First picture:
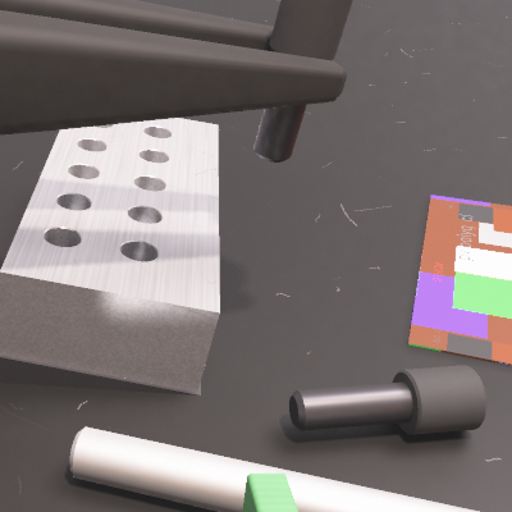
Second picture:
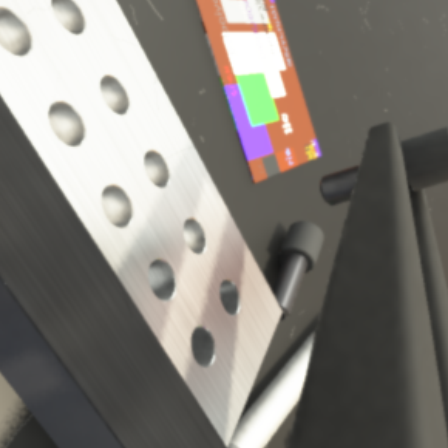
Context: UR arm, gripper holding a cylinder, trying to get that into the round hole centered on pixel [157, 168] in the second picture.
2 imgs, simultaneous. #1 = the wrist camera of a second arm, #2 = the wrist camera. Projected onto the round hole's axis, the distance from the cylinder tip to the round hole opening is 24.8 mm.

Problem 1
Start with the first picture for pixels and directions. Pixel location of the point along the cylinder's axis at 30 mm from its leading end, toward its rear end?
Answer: [310, 20]
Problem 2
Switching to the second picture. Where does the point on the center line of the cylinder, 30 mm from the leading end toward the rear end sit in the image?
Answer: [429, 159]
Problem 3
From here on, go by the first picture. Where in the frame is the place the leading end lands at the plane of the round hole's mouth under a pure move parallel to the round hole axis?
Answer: [243, 249]
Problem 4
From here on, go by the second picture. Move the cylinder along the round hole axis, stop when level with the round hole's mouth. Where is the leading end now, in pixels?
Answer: [244, 217]
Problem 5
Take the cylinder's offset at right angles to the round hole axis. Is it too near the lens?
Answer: No
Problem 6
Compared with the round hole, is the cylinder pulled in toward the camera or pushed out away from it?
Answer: Pushed out
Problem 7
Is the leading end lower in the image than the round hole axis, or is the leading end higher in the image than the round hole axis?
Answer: Lower
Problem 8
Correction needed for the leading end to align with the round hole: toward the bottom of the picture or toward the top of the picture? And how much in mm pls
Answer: Up, 18.1 mm
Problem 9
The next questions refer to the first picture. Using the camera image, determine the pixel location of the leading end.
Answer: [271, 156]
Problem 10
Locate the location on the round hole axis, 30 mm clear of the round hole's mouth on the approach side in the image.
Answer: [171, 75]
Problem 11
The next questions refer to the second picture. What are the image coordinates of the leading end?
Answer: [324, 192]
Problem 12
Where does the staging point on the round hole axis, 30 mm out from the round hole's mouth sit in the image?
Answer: [275, 128]
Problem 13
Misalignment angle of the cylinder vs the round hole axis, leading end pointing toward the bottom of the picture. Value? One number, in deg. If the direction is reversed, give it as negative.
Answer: 0
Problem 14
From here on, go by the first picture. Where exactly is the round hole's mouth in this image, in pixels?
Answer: [149, 183]
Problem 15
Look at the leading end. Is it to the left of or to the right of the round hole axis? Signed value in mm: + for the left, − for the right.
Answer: -27.3
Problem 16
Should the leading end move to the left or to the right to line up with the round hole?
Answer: Left
